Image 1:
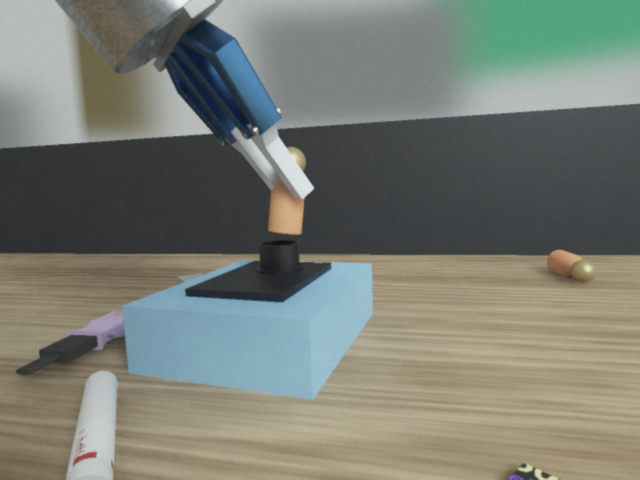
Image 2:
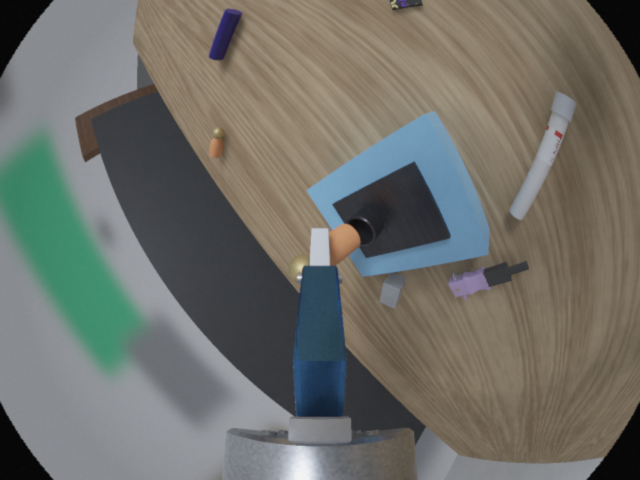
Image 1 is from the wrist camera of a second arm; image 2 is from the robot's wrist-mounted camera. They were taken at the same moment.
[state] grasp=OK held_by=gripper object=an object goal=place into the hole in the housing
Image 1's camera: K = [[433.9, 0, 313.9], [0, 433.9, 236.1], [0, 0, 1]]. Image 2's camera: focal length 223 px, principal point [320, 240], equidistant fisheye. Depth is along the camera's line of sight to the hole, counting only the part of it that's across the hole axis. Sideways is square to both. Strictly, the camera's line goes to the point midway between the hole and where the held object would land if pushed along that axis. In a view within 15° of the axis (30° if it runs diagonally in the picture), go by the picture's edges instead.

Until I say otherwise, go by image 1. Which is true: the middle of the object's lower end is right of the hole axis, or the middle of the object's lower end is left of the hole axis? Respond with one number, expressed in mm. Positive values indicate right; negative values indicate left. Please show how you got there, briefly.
Leading end at [284, 232], hole at [278, 242]
Gap along the axis ≈ 5.0 mm
Pushed straight in, it lands at [284, 241]
Its miss has a component of 6.0 px right
Scale that way ≈ 1.76 px/mm
Offset = 6.0 / 1.76 = 3.4 mm
=> 3.4
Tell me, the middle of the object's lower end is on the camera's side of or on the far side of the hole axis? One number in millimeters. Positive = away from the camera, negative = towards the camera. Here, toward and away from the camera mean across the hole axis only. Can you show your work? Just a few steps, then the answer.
Image 1: leading end at [284, 232], hole at [278, 242]
Image 2: leading end at [349, 236], hole at [359, 232]
Let g be the gap along the axis, d the offset away from image 1's camera, and s the offset to the right in image 1
s ≈ 3.4 mm
In image 1 it looks 5.6 mm out along the axis: 0.99 g + 0.14 d = 5.6
In image 2 it looks 7.1 mm out along the axis: 0.7 g + 0.71 d + 0.04 s = 7.1
Solving: g = 5.0 mm, d = 4.9 mm
=> 4.9
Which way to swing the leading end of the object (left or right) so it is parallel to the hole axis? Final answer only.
Right
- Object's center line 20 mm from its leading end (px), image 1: [287, 197]
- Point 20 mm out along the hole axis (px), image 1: [277, 207]
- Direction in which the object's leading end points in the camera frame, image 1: [-0.09, 0.99, 0.06]
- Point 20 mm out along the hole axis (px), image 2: [343, 249]
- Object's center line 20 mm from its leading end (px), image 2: [328, 251]
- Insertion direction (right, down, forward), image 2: [0.60, -0.53, 0.60]
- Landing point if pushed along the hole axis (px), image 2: [353, 232]
